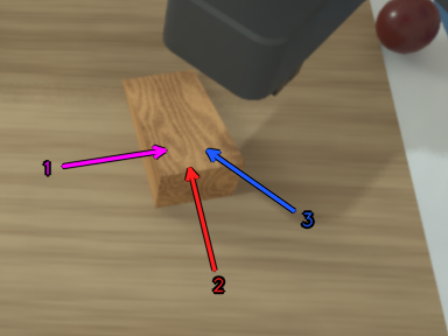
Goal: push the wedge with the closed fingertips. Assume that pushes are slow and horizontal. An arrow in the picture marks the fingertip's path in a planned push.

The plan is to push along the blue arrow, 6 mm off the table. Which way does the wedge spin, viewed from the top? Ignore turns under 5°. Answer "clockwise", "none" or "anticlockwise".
none
